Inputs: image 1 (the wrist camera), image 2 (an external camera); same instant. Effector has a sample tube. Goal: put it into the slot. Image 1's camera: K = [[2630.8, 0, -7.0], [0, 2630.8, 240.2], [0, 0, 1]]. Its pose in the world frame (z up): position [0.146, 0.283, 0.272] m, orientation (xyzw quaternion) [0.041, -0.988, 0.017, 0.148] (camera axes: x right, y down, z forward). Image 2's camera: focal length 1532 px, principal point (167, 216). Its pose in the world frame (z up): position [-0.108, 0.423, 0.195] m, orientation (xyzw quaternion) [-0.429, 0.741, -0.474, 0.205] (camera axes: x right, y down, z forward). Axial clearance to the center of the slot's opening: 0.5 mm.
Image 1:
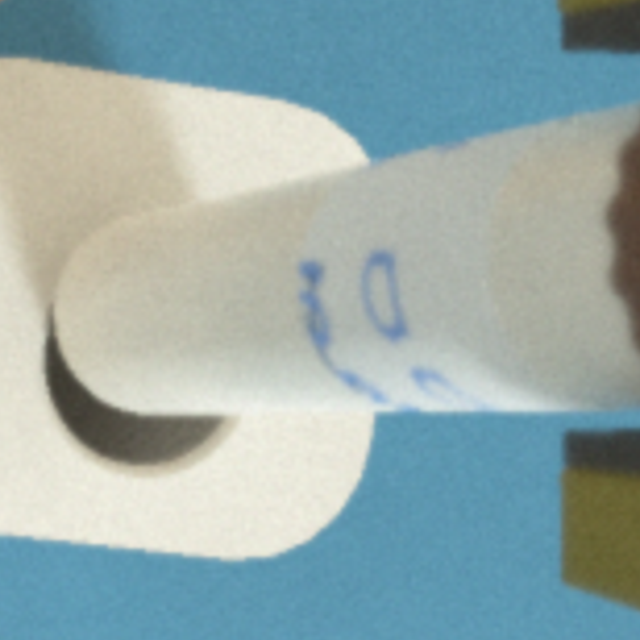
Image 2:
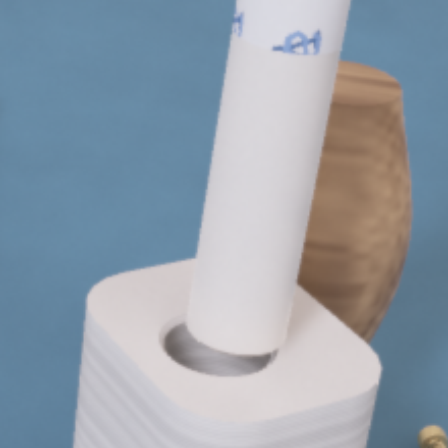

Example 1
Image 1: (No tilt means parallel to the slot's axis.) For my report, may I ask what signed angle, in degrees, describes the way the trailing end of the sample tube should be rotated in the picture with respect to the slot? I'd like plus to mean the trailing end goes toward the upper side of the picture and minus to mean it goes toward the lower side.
-2°

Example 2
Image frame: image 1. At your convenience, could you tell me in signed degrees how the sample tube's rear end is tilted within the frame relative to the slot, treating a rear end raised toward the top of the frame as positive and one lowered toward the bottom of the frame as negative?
+2°

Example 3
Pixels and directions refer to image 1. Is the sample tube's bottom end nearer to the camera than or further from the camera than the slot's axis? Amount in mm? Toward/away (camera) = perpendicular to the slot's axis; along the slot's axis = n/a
1 mm nearer

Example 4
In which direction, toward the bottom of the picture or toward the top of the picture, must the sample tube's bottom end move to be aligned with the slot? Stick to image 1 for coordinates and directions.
Down

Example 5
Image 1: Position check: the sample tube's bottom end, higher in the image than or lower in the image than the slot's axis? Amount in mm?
4 mm higher
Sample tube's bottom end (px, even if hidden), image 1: (145, 314)
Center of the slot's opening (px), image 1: (147, 360)
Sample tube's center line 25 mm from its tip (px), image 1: (252, 301)
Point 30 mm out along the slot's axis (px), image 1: (283, 369)
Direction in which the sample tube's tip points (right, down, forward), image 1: [-0.28, 0.07, 0.96]
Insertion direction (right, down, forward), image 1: [-0.29, 0.02, 0.96]
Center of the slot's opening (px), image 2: (218, 342)
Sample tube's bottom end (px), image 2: (235, 333)
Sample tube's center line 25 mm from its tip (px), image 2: (257, 203)
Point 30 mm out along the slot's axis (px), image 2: (240, 187)
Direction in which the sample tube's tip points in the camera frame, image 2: [-0.13, 0.89, 0.43]
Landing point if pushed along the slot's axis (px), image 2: (234, 335)
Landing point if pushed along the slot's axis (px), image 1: (143, 314)

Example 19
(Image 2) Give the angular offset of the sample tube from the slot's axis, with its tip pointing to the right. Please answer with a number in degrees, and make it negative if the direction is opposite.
-1

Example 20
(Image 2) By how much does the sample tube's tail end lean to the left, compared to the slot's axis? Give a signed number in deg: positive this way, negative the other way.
-1
